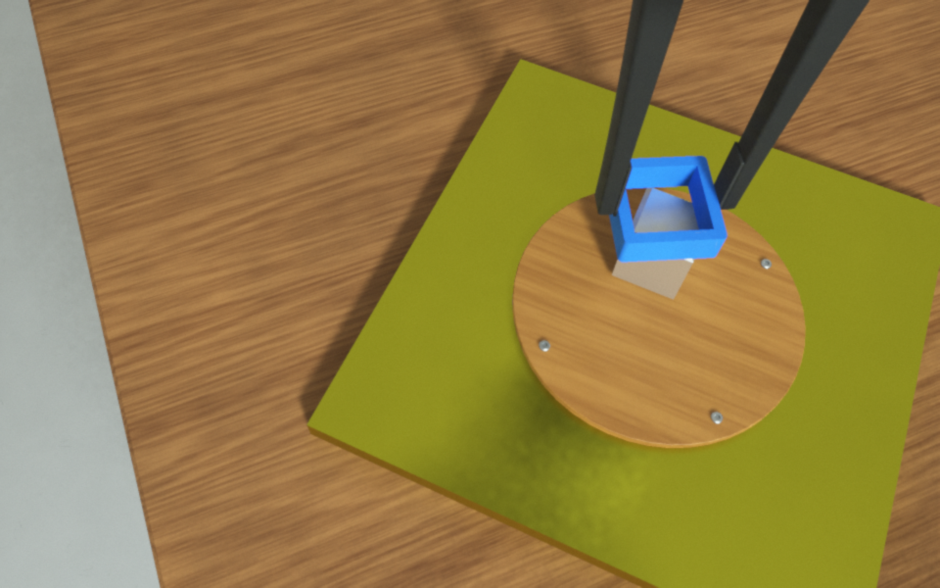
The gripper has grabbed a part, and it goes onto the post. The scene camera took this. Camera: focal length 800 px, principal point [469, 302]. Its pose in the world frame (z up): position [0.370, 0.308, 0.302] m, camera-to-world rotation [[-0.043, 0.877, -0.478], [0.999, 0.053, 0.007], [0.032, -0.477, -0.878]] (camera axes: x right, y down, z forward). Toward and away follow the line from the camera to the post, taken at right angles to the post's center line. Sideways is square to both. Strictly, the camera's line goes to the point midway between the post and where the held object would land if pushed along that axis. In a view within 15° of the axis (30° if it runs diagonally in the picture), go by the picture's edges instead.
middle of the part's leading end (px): [658, 218]
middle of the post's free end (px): [671, 220]
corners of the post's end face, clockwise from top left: [652, 188], [707, 208], [690, 253], [633, 231]
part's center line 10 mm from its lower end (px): [665, 202]
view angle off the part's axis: 37°
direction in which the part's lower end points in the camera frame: [-0.03, 0.48, 0.88]
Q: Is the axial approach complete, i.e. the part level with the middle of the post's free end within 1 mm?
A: yes
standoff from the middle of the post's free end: 0.1 mm
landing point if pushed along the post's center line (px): [658, 218]
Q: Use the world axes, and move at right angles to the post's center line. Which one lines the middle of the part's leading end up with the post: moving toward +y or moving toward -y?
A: +y
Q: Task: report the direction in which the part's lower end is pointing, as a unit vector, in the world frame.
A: [0.00, 0.00, -1.00]
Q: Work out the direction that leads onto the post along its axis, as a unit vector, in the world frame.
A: [0.00, 0.00, -1.00]
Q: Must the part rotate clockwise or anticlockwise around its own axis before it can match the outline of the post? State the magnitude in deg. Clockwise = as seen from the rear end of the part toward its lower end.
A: 29° clockwise
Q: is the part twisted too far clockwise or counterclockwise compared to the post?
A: counterclockwise
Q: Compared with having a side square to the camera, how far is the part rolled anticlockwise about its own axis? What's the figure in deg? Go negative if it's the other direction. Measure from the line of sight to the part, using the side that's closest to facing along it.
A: 29
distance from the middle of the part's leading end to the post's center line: 4.8 mm
